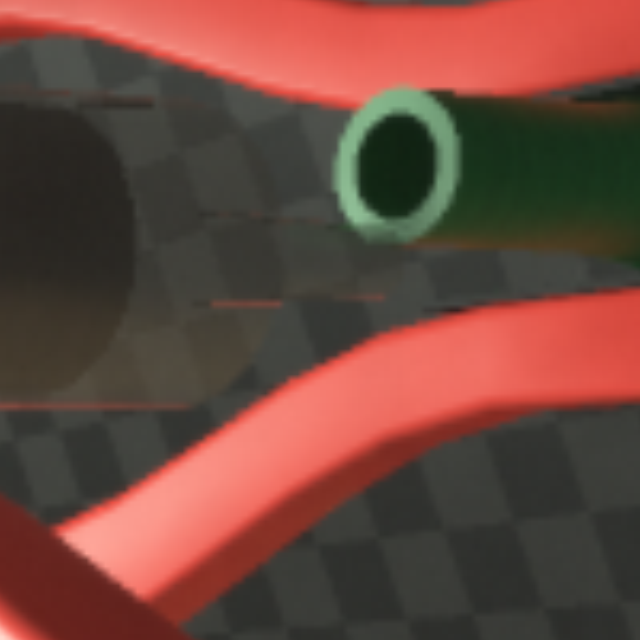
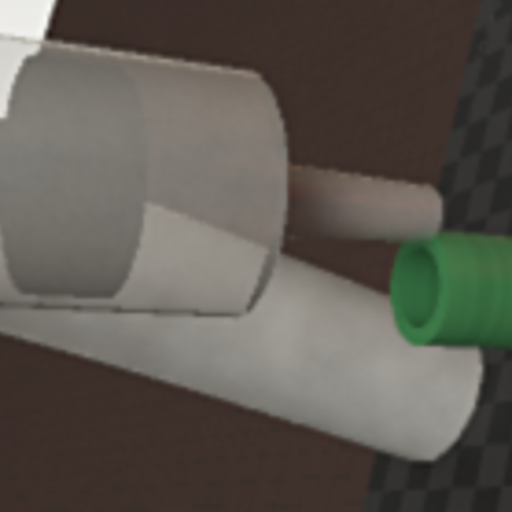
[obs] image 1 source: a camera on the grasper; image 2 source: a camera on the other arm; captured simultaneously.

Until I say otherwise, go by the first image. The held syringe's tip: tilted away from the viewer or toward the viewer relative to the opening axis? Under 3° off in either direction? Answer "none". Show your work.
Tip at (378, 264)
20 mm back along its center line: (141, 254)
If it were straight, that would be at (139, 254)
The difference has a component of 1.6 px toward the viewer
At about 10.86 px/mm, that's 1.6 / 10.86 = 0.1 mm
Its back end leans asin(0.1 / 20) = 0° that way
Answer: none
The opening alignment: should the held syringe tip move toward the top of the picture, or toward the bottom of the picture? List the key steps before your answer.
Tip at (378, 264), opening at (395, 166)
Gap along the axis ≈ 0.2 mm
Pushed straight in, it lands at (380, 264)
Its miss has a component of 99.0 px toward the bottom of the picture
Scale that way ≈ 15.22 px/mm
Offset = 99.0 / 15.22 = 6.5 mm
Answer: up
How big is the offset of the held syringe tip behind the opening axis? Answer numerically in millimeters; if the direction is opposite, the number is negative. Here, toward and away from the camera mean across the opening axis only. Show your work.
The first image: tip at (378, 264), opening at (395, 166)
The second image: tip at (428, 214), opening at (419, 287)
Let g be the gap along the axis, d the offset away from the first image's camera, and s the offset downward in the first image
s ≈ 6.5 mm
In the first image it looks 0.4 mm out along the axis: 0.69 g + 0.72 d - 0.02 s = 0.4
In the second image it looks -0.4 mm out along the axis: 0.86 g - 0.5 d - 0.04 s = -0.4
Solving: g = 0.2 mm, d = 0.6 mm
Answer: 0.6
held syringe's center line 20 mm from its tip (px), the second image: (210, 193)
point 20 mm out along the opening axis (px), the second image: (204, 274)
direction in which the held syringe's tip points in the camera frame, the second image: [0.83, 0.00, 0.56]
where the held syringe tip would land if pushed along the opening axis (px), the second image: (429, 214)
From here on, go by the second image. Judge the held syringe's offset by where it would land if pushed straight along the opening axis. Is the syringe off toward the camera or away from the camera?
toward the camera
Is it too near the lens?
Yes
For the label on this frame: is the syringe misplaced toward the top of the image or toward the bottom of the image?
Top
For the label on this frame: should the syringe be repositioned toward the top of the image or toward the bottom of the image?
Bottom
